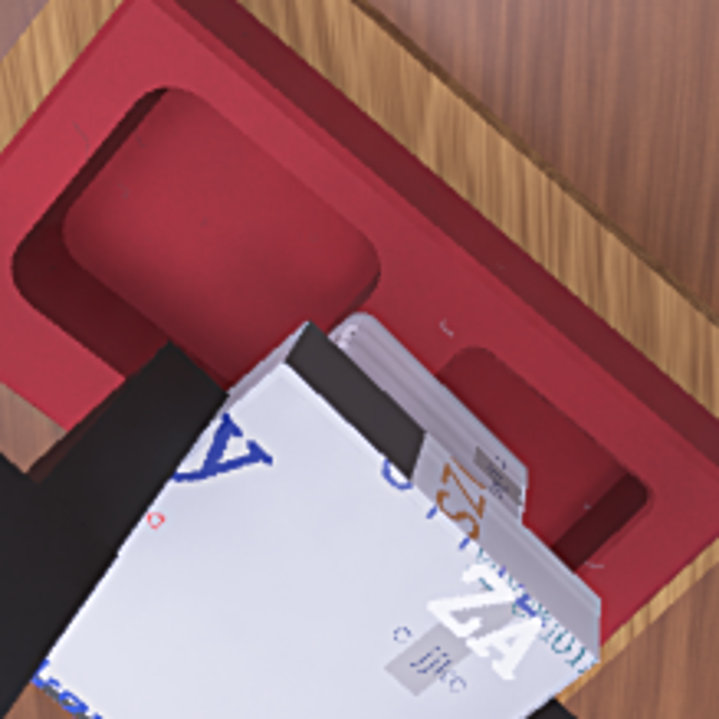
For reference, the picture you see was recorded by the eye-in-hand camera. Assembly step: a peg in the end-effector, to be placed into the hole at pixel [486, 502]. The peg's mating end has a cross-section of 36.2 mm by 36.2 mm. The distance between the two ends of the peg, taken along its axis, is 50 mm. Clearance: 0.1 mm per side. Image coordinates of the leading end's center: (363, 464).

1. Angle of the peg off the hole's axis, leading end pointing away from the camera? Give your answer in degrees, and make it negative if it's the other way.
+1

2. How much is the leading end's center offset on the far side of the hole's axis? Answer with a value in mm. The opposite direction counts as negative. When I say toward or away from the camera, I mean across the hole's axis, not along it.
0

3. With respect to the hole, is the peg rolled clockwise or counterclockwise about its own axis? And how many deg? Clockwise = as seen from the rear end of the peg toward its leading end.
6° clockwise

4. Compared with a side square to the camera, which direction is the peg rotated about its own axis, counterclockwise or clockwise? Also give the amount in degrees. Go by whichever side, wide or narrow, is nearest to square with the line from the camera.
25° clockwise

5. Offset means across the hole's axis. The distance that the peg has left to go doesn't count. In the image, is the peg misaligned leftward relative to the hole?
Yes

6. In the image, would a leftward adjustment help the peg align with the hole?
No

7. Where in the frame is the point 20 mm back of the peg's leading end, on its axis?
(337, 529)

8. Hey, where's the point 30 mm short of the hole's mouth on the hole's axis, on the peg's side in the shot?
(460, 612)

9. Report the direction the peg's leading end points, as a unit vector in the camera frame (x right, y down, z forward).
[-0.03, -0.33, 0.94]

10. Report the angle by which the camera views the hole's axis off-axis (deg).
29

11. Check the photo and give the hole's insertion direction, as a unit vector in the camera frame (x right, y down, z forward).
[-0.01, -0.34, 0.94]

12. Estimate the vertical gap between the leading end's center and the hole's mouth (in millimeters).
1

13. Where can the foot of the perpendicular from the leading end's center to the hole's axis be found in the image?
(485, 505)

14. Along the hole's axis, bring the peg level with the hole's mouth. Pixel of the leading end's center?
(364, 462)

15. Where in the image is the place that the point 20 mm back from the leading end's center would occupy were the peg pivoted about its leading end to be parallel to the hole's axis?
(334, 530)
